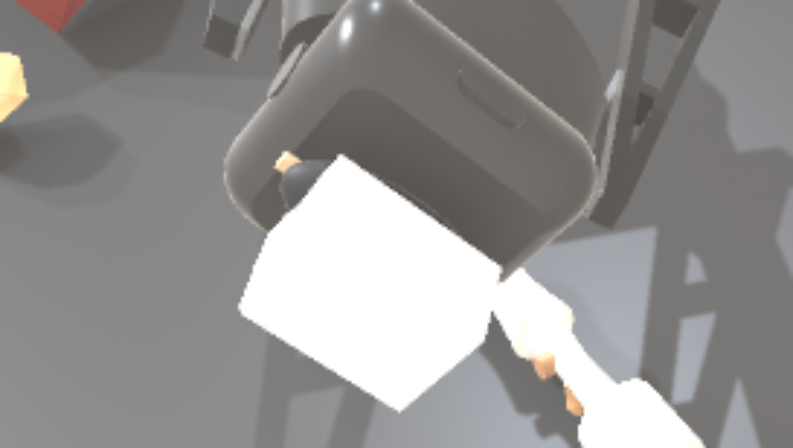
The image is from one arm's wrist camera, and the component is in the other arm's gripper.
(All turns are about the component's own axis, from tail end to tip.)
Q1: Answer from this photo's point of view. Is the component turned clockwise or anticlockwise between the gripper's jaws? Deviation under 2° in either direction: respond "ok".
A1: clockwise
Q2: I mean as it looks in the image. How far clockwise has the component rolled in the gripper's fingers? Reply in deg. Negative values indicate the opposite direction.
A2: 15
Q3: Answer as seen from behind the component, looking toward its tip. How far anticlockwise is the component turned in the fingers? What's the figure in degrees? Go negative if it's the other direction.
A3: 15
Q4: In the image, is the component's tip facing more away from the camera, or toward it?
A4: toward
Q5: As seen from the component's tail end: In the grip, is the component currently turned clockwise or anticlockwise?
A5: anticlockwise
